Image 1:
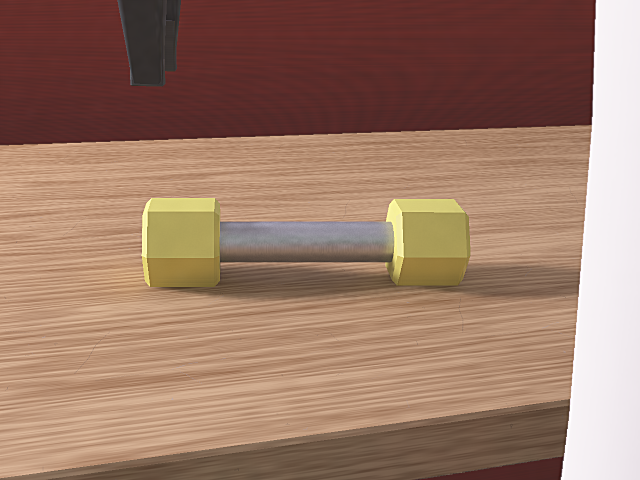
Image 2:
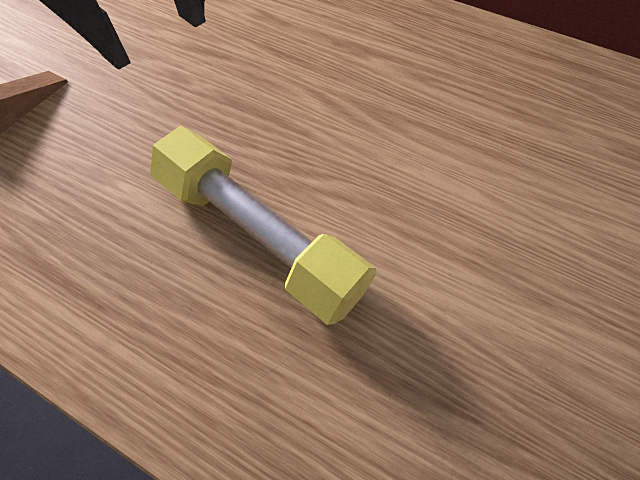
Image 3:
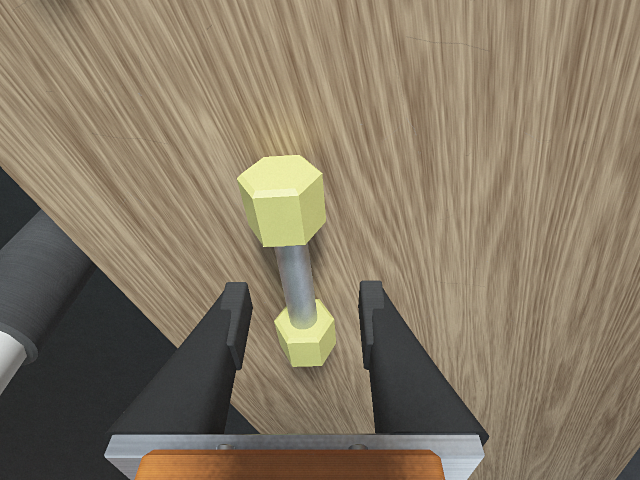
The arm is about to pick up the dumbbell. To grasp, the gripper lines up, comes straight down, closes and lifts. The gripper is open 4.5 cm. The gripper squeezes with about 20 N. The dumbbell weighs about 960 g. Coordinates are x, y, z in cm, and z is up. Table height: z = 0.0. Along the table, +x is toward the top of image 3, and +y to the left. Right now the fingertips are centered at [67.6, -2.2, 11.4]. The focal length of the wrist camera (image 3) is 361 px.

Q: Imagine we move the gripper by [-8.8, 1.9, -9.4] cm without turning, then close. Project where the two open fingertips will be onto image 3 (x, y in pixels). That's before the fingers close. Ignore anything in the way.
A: [258, 276] and [316, 276]

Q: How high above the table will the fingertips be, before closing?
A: 2.0 cm

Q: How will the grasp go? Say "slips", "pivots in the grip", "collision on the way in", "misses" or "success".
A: success

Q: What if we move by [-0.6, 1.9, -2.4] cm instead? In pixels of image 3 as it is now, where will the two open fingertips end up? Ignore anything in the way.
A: [220, 264] and [314, 263]

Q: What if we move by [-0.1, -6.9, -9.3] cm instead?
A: [385, 180] and [459, 179]

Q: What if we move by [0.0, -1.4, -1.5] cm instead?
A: [287, 270] and [388, 269]

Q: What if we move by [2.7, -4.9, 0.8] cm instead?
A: [378, 263] and [508, 261]
